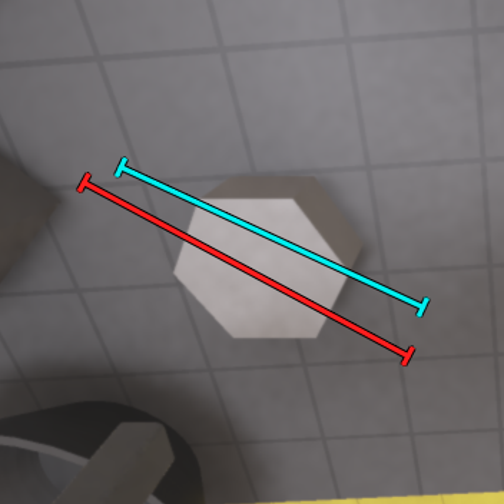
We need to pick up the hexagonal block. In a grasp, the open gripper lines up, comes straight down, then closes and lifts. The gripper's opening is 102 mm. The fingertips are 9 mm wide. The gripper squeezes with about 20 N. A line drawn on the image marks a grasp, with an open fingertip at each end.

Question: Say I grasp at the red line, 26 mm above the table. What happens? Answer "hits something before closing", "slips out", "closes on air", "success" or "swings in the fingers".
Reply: closes on air
